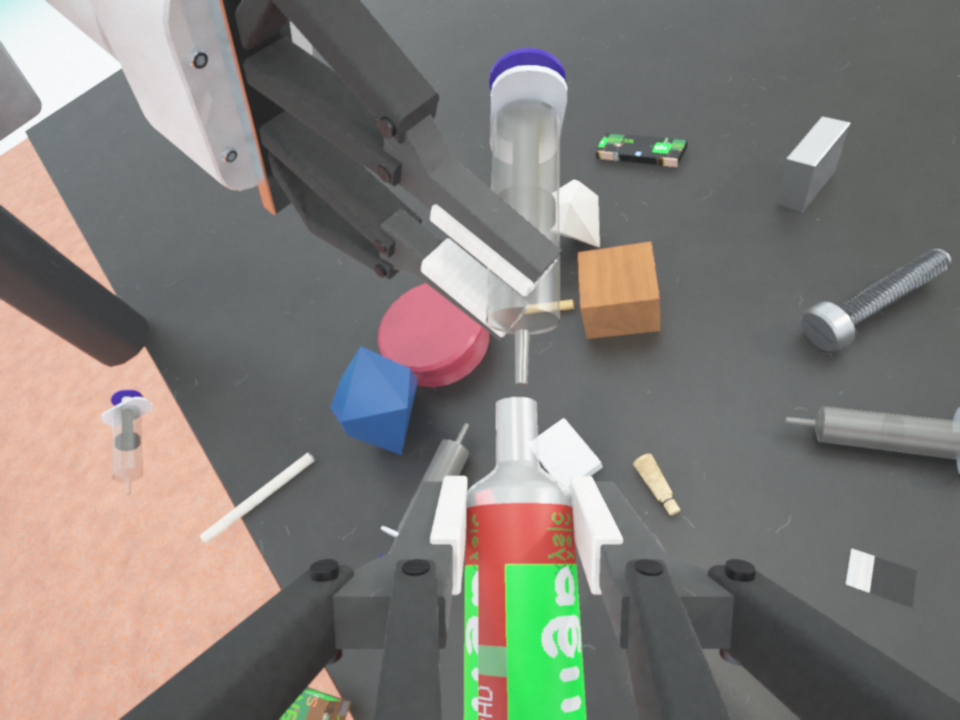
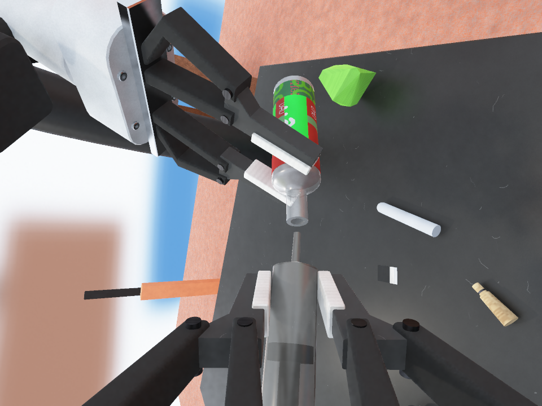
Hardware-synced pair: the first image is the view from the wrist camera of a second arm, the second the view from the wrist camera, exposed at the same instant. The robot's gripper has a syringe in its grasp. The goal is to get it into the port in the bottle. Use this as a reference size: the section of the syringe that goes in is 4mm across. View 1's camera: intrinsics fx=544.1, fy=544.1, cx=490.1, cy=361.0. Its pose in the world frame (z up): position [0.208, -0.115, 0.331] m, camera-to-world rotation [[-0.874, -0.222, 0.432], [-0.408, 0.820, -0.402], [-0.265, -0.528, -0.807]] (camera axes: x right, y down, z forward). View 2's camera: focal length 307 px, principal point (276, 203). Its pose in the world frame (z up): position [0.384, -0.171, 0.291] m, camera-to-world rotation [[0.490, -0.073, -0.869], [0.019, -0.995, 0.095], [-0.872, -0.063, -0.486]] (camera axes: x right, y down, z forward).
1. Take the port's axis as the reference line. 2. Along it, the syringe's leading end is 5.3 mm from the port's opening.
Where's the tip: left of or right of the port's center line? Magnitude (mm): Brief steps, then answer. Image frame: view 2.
Tip at (297, 233), port at (297, 221)
Gap along the axis ≈ 5.3 mm
Pushed straight in, it lands at (296, 223)
Its miss has a component of 0.4 px left
Scale that way ≈ 2.08 px/mm
Offset = 0.4 / 2.08 = 0.2 mm
=> Left, 0.2 mm
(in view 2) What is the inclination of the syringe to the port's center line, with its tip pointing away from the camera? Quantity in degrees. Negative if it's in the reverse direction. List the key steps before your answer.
If it were straight, the syringe would be seen about 65° from end-on
It's seen about 67° from end-on
Its back end leans 67 - 65 = 2° away from the camera, so its tip points toward the camera
=> -2
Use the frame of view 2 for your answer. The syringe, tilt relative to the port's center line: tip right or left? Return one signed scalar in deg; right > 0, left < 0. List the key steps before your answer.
Tip at (297, 233)
50 mm back along its center line: (290, 348)
If it were straight, that would be at (300, 348)
The difference has a component of 9.6 px left
At about 2.54 px/mm, that's 9.6 / 2.54 = 3.8 mm
Its back end leans asin(3.8 / 50) = 4° that way, so its tip points right
=> 4
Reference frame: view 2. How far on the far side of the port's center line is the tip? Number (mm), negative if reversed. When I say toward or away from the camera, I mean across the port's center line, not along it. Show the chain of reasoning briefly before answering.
View 2: tip at (297, 233), port at (297, 221)
View 1: tip at (521, 384), port at (516, 403)
Let g be the gap along the axis, d the offset away from view 2's camera, and s the offset to the right in view 2
s ≈ -0.2 mm
In view 2 it looks 5.4 mm out along the axis: 0.89 g + 0.46 d = 5.4
In view 1 it looks 1.5 mm across the axis (right is positive): 0.95 d - 0.32 s = 1.5
Solving: g = 5.3 mm, d = 1.5 mm
=> 1.5
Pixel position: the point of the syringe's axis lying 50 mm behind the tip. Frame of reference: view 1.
(524, 217)
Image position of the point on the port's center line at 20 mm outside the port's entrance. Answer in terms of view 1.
(514, 332)
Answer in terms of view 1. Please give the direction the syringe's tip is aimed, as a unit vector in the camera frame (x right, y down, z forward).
[-0.04, 0.95, -0.30]
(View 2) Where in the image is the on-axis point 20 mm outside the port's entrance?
(298, 261)
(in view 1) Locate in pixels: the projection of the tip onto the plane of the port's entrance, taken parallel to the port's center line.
(521, 403)
